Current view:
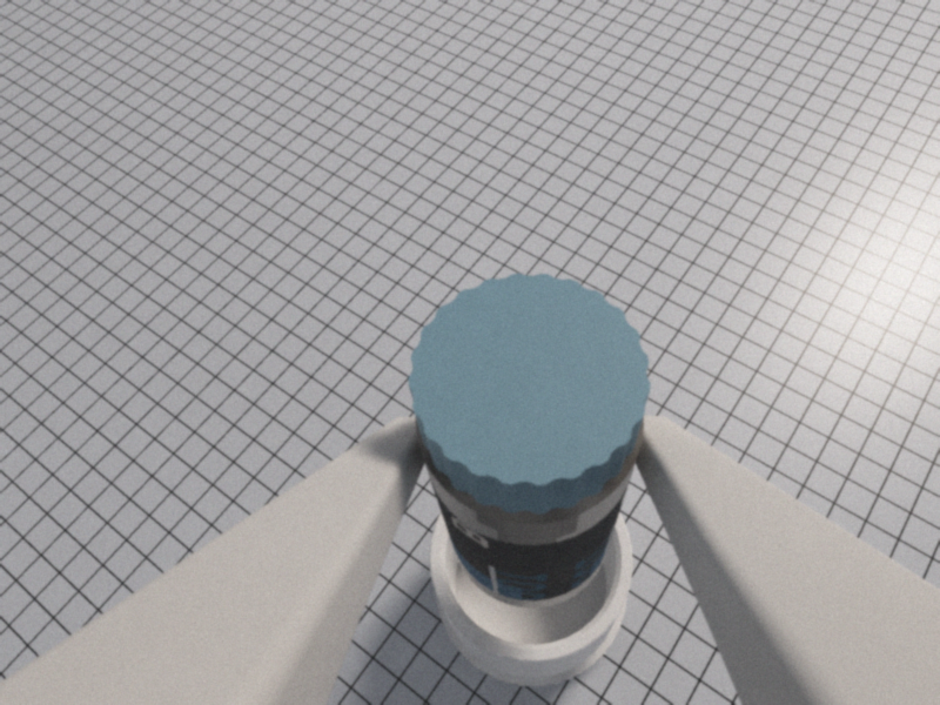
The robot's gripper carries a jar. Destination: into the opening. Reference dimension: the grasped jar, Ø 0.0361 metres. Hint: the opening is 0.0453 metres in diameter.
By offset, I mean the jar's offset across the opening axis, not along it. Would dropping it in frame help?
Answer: No
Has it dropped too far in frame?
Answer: Yes
